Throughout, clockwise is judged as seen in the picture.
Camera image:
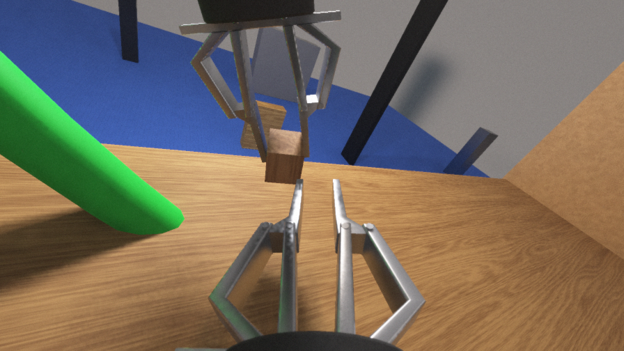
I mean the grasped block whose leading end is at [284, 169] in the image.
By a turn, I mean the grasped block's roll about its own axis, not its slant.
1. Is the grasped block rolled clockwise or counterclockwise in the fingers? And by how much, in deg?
Clockwise, 15 degrees

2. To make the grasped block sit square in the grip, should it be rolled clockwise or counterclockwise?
Counterclockwise
